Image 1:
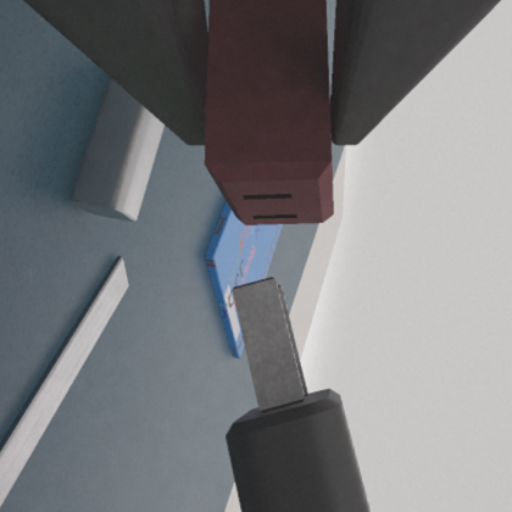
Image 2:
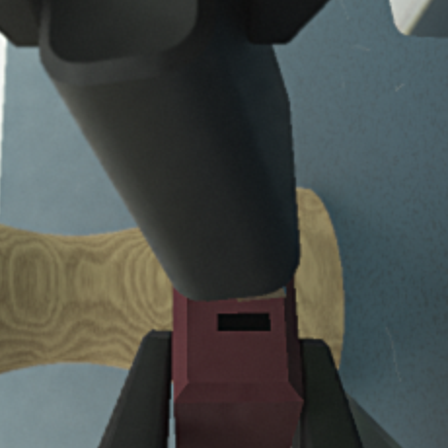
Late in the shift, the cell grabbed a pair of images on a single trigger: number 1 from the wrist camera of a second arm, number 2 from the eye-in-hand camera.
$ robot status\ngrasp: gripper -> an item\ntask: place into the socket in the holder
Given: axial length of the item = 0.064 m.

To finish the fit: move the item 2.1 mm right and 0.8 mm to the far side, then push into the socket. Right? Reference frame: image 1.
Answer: No. Swing the item's back end 14° left, pivoting on its leading end. Then make that move, and slide it straight in.
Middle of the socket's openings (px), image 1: [271, 207]
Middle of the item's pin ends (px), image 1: [258, 285]
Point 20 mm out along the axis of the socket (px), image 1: [271, 338]
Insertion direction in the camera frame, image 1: [-0.02, -0.94, 0.34]
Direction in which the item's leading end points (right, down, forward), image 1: [-0.25, -0.92, 0.29]
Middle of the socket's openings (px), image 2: [241, 278]
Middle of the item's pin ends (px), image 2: [260, 249]
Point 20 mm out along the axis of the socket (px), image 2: [247, 218]
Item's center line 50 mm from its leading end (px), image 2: [164, 25]
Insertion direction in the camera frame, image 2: [0.01, 0.58, 0.82]
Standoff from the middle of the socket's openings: 12.4 mm
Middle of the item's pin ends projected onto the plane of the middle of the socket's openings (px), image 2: [256, 285]
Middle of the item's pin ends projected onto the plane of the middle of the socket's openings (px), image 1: [258, 205]
